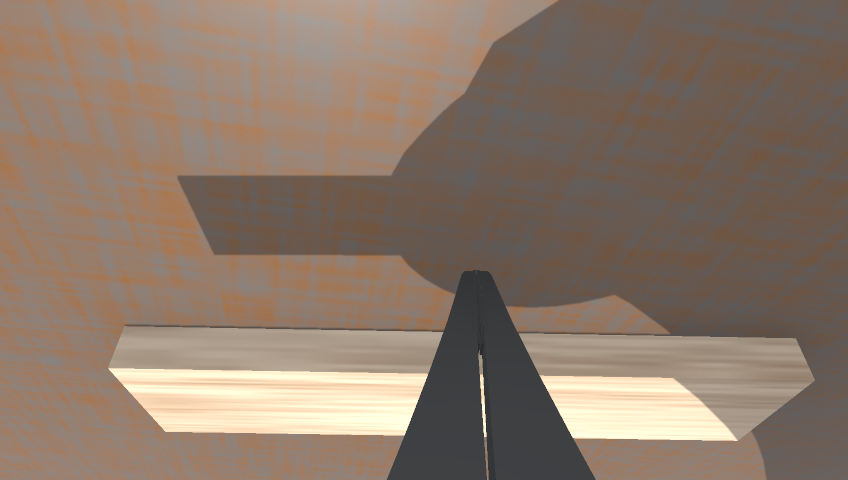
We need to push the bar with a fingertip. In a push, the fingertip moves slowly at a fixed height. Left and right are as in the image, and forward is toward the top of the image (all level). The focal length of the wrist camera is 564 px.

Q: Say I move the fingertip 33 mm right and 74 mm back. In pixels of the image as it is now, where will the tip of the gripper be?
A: [561, 411]

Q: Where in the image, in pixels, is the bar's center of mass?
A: [457, 388]

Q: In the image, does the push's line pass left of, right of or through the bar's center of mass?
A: Right of it

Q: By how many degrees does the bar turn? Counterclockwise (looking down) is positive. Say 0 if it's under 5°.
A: -25
